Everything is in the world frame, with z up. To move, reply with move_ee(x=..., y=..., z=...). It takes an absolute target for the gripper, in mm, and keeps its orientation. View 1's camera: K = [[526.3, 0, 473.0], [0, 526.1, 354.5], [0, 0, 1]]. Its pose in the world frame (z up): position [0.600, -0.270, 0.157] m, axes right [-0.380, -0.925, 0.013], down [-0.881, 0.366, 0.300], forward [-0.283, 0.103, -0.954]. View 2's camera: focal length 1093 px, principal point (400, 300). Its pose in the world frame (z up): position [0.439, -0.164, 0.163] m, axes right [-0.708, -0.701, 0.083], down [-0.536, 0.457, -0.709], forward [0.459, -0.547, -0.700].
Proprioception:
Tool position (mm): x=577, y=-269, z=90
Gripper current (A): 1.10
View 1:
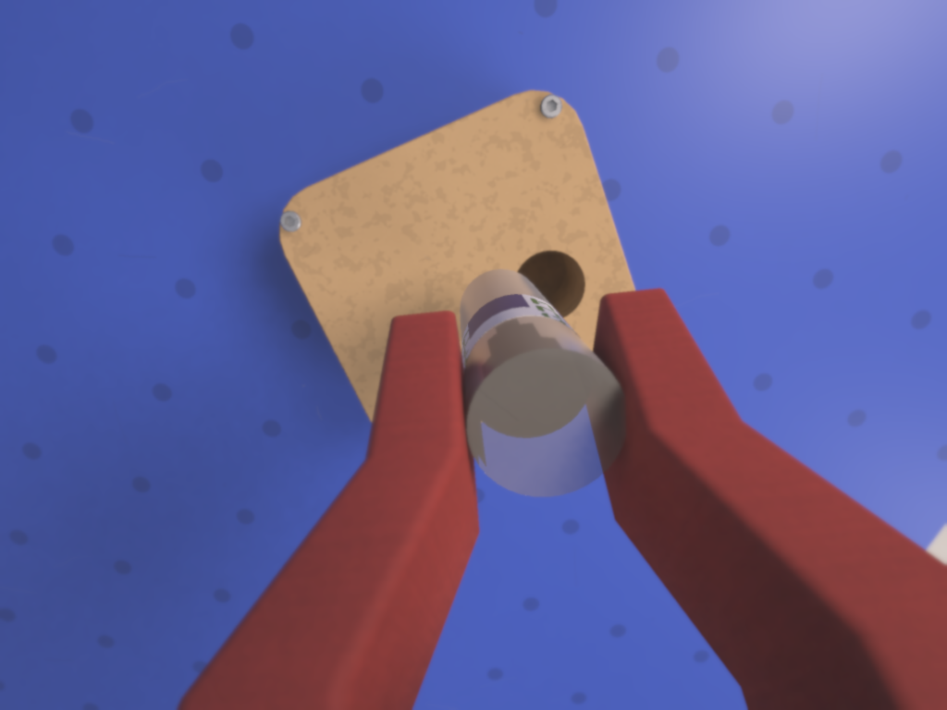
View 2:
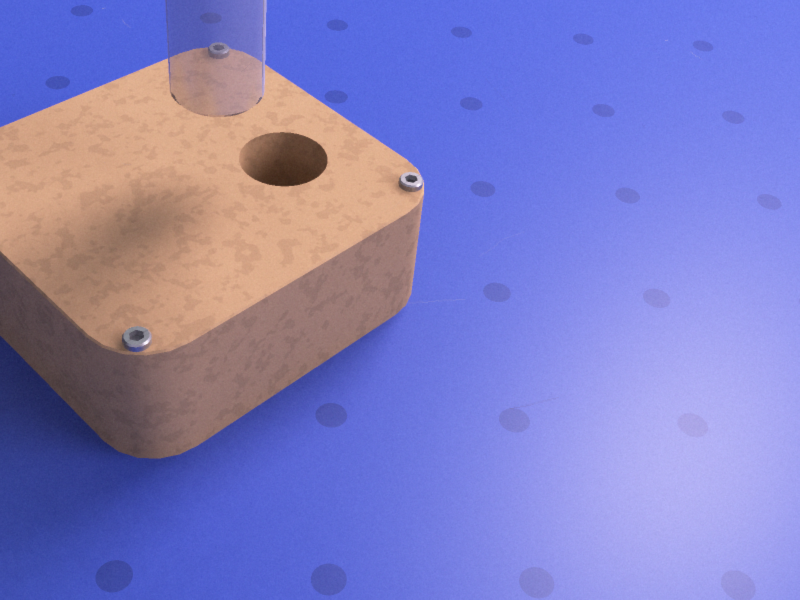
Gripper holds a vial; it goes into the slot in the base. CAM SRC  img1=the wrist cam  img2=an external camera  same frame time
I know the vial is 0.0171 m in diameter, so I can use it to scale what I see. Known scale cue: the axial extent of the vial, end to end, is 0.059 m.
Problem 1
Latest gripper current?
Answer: 1.10 A
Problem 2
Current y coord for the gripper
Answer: -269 mm
